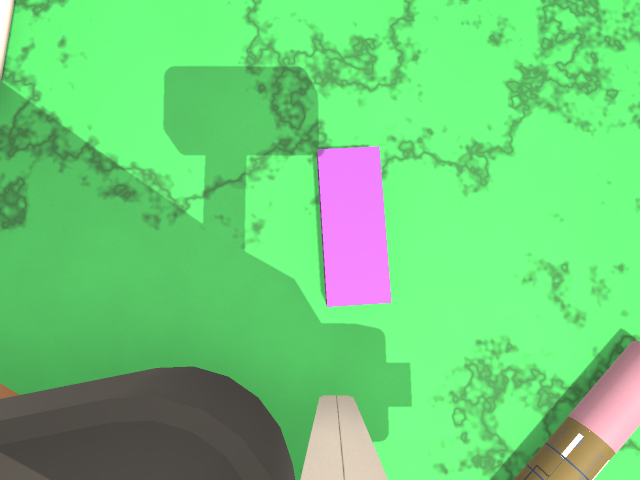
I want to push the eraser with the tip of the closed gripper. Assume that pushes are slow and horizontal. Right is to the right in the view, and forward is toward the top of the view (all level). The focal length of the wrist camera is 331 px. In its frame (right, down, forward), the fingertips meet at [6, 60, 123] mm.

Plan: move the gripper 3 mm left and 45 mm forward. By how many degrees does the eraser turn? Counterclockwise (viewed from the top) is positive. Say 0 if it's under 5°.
-7

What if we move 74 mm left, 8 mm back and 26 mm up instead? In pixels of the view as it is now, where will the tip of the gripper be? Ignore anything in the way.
[82, 469]
